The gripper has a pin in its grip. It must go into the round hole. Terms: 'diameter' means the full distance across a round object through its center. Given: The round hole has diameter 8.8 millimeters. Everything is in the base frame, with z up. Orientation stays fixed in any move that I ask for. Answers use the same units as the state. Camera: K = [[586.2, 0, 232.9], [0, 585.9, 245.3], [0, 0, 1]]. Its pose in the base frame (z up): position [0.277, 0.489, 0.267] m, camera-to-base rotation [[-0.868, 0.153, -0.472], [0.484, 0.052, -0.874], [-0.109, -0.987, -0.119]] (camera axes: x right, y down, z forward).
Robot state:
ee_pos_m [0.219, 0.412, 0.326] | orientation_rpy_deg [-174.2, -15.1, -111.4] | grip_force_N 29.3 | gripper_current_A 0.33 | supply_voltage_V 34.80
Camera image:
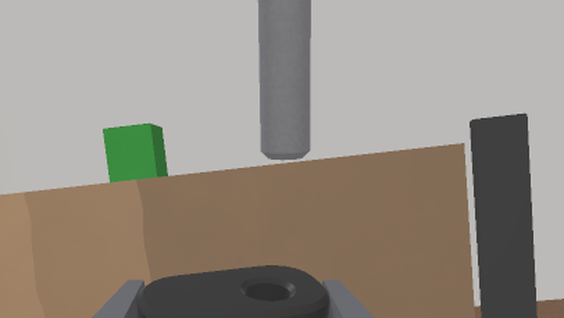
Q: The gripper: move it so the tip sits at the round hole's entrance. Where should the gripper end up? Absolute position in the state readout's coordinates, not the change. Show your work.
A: Now at [0.219, 0.412, 0.326]
Move by [0.002, -0.008, -0.024]
x: 0.219 + 0.002 = 0.221
y: 0.412 - 0.008 = 0.404
z: 0.326 - 0.024 = 0.302
Answer: [0.221, 0.404, 0.302]
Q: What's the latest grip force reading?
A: 29.3 N
